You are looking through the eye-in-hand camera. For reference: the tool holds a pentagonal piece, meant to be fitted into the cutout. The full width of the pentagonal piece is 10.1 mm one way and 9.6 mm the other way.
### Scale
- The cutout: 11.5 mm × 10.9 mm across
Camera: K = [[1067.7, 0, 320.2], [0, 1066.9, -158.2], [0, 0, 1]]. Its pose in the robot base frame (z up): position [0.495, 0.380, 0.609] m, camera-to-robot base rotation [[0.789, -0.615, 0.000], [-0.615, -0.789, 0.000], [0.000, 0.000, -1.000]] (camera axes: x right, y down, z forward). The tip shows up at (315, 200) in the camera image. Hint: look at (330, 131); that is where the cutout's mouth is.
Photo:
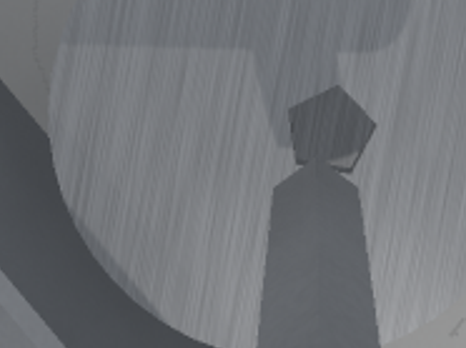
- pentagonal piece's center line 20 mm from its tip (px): (316, 268)
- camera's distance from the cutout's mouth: 14.0 cm
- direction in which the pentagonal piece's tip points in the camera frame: [-0.01, 0.00, 1.00]
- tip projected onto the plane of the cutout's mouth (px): (316, 178)
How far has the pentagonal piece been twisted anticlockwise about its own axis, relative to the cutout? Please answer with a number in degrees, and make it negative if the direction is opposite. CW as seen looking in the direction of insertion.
10
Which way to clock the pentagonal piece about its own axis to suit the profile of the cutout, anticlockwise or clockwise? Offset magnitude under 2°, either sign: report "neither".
clockwise
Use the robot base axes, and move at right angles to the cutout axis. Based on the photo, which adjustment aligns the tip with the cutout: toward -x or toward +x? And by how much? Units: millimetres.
5 mm +x
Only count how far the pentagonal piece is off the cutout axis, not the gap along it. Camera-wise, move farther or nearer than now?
Nearer
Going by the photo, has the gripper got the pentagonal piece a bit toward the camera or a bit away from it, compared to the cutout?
A bit away from the camera, 6 mm.
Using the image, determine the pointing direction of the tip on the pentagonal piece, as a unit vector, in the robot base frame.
[-0.01, 0.01, -1.00]
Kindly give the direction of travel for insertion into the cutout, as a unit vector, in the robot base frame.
[0.00, 0.00, -1.00]
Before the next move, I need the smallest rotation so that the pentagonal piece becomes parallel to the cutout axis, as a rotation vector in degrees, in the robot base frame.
[0, 0, 0]
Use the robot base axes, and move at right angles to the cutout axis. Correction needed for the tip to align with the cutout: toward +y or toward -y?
+y
